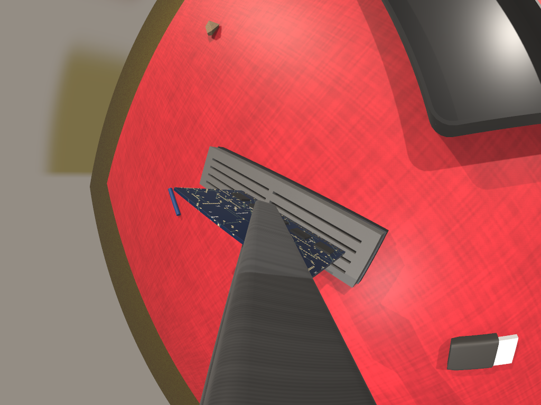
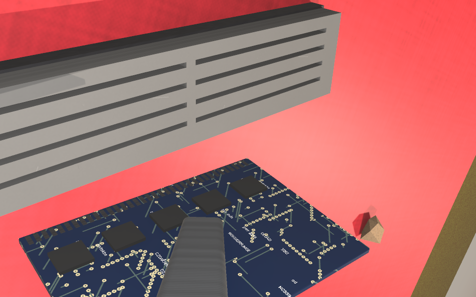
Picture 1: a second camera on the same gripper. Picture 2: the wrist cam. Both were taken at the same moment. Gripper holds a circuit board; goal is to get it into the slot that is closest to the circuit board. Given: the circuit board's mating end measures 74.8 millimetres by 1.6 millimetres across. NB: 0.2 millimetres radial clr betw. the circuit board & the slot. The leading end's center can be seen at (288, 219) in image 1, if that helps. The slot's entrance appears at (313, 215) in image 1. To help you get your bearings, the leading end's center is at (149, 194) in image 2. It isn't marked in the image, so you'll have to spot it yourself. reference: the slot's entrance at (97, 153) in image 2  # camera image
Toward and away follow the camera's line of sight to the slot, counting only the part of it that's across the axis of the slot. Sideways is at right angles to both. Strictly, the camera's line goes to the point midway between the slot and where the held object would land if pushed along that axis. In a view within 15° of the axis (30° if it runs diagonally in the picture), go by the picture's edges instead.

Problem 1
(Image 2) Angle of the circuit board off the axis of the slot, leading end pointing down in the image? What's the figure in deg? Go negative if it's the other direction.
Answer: -5
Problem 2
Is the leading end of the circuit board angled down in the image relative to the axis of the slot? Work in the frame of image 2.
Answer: no
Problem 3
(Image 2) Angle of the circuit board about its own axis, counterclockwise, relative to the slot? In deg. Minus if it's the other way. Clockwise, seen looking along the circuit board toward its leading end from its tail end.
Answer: -1
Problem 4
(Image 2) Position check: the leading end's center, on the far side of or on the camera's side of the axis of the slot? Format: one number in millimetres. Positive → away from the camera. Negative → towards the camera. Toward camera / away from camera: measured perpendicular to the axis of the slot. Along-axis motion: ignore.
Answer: -0.1
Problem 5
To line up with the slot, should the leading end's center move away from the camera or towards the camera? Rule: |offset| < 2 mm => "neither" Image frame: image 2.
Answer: neither
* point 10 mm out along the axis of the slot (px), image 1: (306, 216)
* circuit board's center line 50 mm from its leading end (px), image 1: (227, 227)
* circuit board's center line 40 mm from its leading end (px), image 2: (231, 278)
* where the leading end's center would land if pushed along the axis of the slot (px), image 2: (97, 153)
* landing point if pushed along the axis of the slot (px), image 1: (313, 215)
